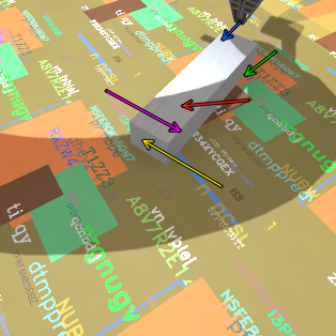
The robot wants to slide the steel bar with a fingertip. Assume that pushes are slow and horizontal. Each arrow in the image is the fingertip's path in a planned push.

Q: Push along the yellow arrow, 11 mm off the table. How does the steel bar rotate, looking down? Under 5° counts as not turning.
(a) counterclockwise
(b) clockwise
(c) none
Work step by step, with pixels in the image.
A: The push goes from (221, 186) to (143, 140).
In the image, it goes mostly left.
The center of mass is at (199, 90).
The push's line passes below the center of mass.
Pushing left, below the center of mass, turns it clockwise.
Answer: b
